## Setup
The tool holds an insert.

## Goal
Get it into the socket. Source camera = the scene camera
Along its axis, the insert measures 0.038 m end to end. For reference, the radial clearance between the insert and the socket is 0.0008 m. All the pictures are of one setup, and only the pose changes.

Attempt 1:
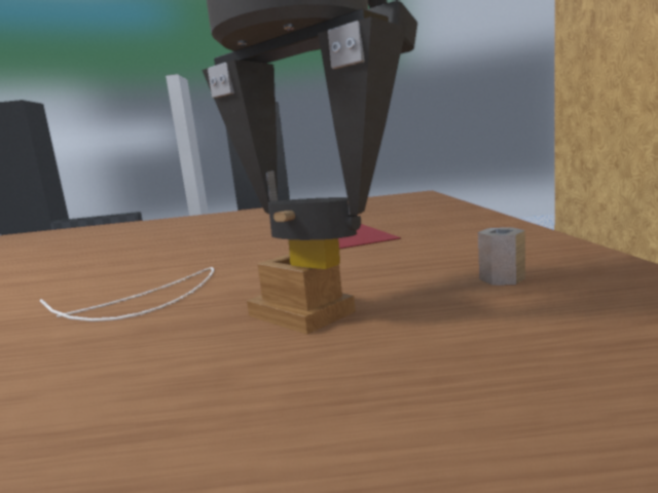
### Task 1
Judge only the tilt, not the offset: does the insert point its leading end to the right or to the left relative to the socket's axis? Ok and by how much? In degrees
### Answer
left, 2°
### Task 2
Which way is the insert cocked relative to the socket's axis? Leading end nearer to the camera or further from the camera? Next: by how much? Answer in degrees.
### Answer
nearer, 2°
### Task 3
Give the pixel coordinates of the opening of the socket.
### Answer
(297, 261)
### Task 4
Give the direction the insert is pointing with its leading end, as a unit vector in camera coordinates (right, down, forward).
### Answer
[0.07, 0.98, 0.16]

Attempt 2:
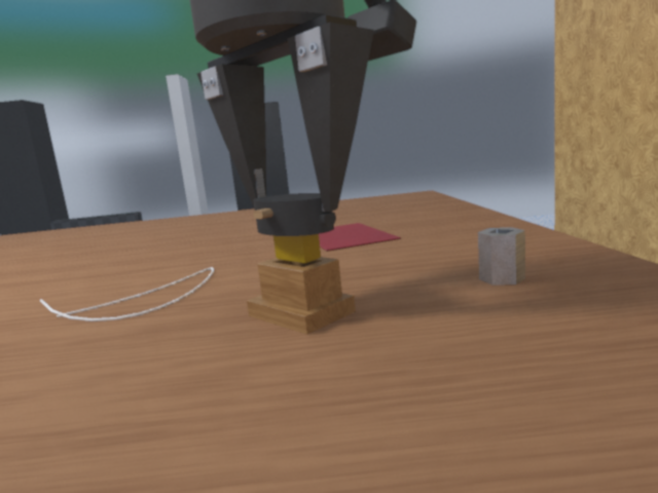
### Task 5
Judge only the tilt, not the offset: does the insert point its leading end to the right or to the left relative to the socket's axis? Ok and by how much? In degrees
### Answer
0°
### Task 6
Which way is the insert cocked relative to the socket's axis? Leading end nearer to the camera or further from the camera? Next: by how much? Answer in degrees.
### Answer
0°
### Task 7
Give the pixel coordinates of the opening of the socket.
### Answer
(297, 261)
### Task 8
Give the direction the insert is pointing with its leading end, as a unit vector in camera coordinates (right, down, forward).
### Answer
[0.10, 0.97, 0.21]

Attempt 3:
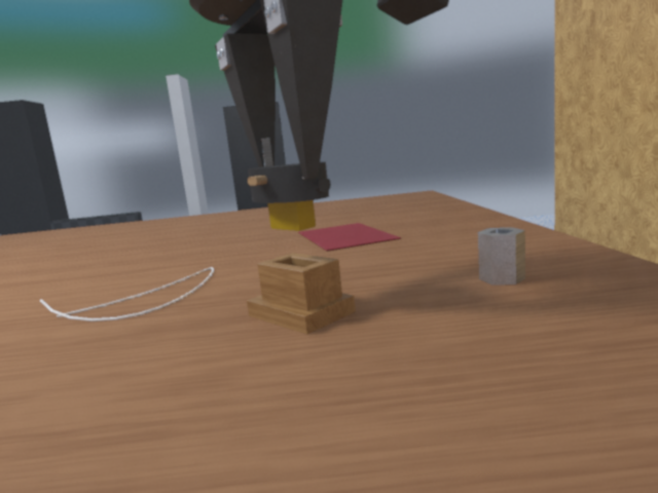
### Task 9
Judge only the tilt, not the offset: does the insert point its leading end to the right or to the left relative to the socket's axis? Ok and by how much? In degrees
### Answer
0°
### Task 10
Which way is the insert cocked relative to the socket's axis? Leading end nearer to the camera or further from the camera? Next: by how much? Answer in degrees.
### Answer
0°
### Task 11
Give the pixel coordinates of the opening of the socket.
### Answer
(297, 261)
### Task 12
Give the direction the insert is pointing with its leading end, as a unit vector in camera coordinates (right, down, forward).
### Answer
[0.10, 0.97, 0.21]

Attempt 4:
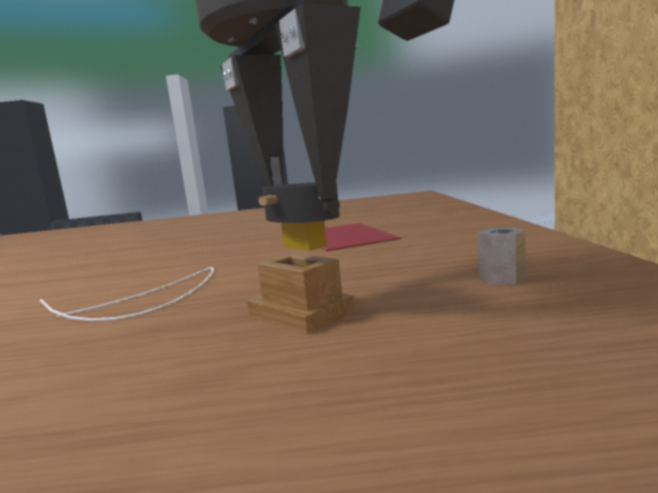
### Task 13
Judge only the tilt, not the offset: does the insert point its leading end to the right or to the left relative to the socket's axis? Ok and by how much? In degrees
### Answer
0°
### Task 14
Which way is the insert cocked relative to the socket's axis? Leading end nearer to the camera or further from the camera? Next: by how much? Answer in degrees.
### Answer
nearer, 1°
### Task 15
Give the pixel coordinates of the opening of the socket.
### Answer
(297, 261)
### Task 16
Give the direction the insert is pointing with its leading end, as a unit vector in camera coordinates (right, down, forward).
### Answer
[0.10, 0.98, 0.19]
